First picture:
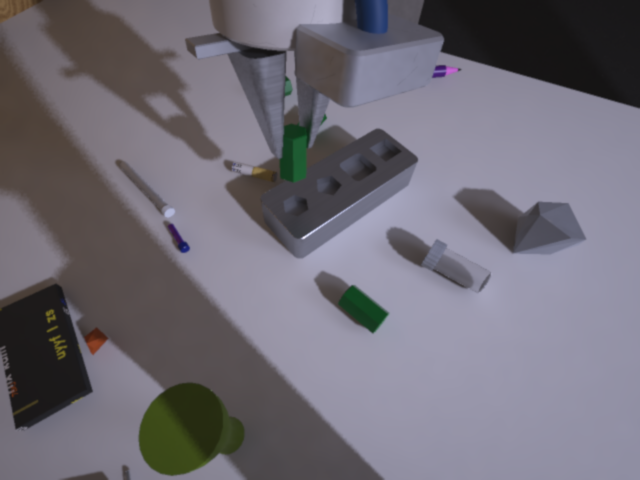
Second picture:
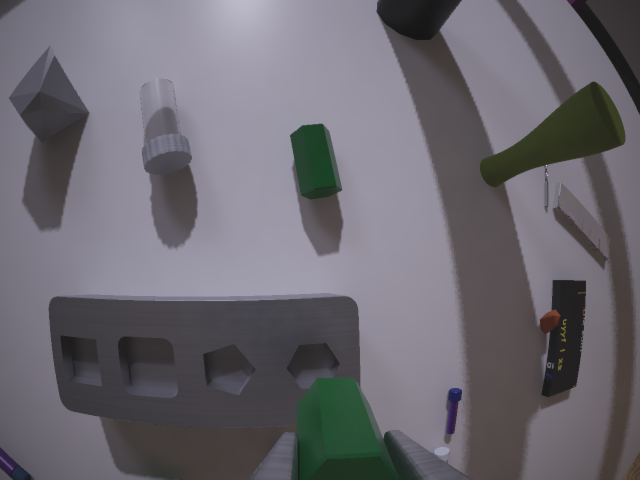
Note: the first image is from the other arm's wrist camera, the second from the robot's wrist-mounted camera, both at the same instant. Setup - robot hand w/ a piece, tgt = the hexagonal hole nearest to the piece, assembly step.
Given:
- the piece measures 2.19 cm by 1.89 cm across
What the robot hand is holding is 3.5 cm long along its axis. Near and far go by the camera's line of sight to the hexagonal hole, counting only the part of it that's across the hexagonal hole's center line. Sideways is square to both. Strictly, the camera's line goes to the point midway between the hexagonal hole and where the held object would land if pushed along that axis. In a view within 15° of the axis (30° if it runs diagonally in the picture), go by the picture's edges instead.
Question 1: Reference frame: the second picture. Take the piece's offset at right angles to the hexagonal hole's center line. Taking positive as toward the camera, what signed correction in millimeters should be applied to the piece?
+2.0 mm
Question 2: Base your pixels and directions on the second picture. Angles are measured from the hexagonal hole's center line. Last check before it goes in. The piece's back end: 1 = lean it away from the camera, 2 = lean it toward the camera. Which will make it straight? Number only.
2
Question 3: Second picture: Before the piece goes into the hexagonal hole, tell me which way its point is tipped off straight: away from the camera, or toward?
Toward
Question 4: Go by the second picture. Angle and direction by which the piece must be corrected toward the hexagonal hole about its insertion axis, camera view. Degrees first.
4° counterclockwise
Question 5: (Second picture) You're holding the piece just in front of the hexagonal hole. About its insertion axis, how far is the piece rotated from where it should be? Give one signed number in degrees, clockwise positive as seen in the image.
+4°
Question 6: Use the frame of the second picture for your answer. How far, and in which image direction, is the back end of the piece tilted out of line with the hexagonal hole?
10° to the left
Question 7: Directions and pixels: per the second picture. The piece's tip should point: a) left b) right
a
